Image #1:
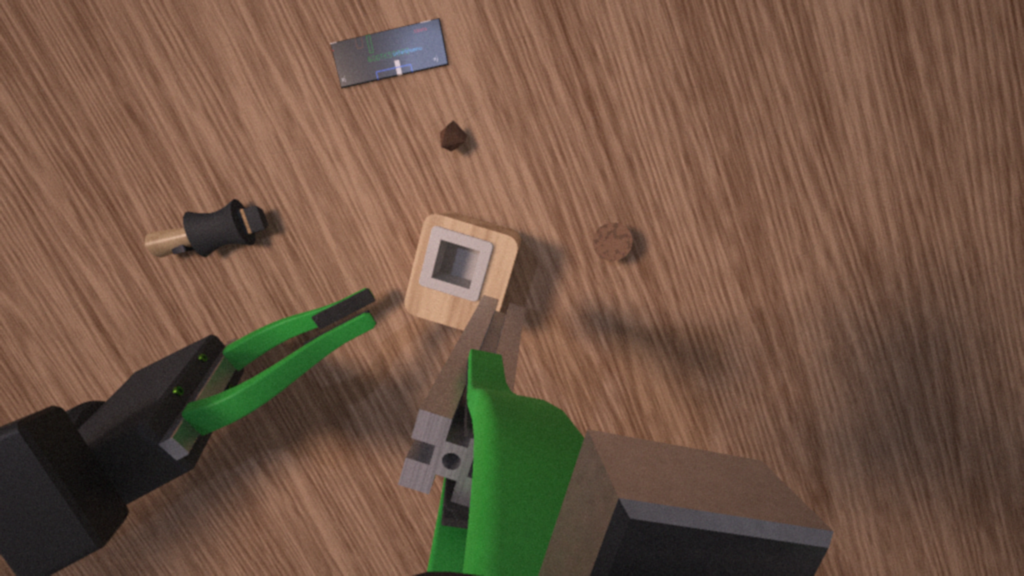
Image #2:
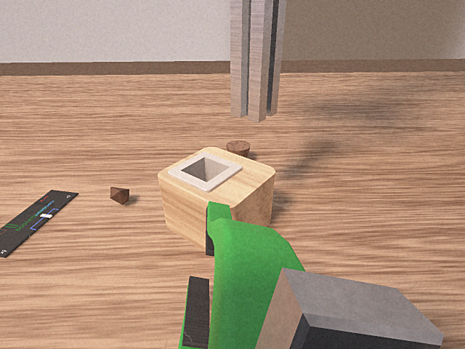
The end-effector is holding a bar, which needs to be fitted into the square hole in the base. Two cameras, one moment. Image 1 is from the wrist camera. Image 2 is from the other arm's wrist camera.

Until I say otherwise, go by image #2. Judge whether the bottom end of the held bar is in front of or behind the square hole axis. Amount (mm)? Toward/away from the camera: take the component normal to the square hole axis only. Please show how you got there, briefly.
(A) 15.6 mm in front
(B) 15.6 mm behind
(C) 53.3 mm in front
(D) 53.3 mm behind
Image #2: tip at (253, 114), square hole at (205, 168)
Image #1: tip at (498, 320), square hole at (455, 264)
Let g be the gap along the axis, d the offset away from image #2's camera, and s the offset to the right in image #2
s ≈ 29.7 mm
In image #2 it looks 31.0 mm out along the axis: 0.86 g + 0.5 d - 0.05 s = 31.0
In image #1 it looks 1.4 mm out along the axis: 0.26 g - 0.92 d + 0.28 s = 1.4
Solving: g = 28.7 mm, d = 15.6 mm
So: B

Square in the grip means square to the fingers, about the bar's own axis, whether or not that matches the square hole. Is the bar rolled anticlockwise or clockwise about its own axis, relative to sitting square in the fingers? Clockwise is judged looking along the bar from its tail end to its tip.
Clockwise
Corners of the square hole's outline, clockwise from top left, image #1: (440, 239), (479, 251), (469, 289), (431, 277)
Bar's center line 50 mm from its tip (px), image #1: (484, 362)
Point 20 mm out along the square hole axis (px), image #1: (447, 271)
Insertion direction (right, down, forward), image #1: [0.07, -0.22, 0.97]
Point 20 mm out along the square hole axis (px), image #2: (203, 138)
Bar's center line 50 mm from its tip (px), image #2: (257, 19)
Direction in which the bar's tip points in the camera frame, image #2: [0.00, 0.85, 0.53]
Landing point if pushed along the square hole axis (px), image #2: (252, 156)
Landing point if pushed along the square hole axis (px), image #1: (503, 305)
